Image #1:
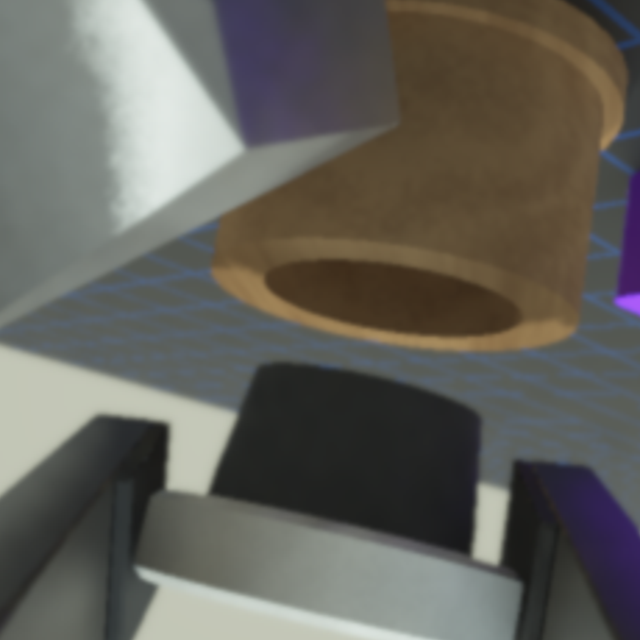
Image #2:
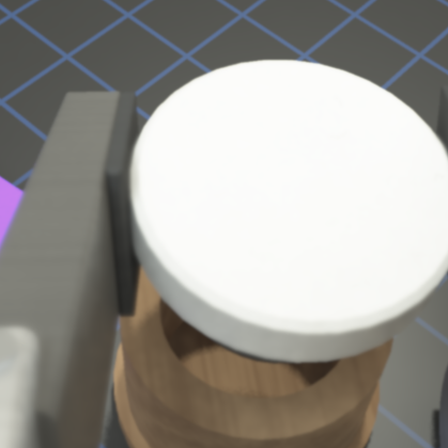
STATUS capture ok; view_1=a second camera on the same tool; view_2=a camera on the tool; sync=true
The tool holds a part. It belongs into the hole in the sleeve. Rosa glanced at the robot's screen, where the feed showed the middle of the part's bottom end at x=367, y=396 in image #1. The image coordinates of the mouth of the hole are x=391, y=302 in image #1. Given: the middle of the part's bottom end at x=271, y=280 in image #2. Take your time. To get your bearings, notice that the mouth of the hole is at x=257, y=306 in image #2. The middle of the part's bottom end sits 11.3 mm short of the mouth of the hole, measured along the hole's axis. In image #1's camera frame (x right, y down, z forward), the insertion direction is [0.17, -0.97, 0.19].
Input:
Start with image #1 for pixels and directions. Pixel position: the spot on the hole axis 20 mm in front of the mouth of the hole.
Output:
x=363, y=479
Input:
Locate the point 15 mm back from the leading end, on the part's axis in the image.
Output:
x=336, y=533
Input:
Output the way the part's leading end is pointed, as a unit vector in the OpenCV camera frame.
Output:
[0.23, -0.96, 0.19]
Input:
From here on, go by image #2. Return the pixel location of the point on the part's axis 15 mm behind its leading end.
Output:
x=288, y=219
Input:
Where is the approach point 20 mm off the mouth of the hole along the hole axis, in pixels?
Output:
x=268, y=232
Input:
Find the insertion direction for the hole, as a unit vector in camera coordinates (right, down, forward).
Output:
[-0.05, 0.59, 0.81]
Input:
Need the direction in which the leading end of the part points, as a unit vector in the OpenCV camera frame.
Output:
[-0.11, 0.59, 0.80]
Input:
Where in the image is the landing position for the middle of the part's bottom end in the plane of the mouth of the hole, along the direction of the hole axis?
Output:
x=264, y=319
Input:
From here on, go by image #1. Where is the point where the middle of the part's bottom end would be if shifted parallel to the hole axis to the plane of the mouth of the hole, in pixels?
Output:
x=383, y=295
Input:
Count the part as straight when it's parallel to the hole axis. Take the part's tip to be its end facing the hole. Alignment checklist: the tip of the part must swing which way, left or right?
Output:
left
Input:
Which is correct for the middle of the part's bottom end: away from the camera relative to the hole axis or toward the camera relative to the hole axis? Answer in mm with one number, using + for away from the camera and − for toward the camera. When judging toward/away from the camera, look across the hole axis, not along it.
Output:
-2.3
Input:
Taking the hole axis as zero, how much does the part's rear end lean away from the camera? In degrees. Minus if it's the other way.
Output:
0
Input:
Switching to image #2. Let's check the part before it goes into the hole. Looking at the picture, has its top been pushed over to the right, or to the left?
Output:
Right
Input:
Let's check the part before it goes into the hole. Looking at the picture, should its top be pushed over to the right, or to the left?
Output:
Left
